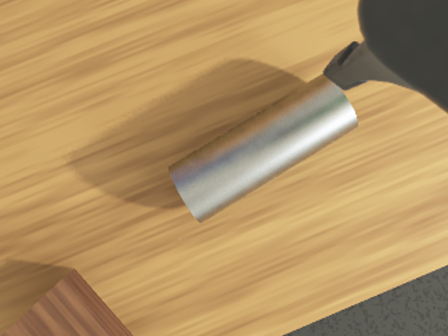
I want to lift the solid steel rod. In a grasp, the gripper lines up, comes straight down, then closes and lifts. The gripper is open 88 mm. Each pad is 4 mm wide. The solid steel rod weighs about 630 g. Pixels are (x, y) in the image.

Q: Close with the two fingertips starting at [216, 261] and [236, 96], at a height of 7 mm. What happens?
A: It swings in the fingers, since they grip too far from its center of mass.
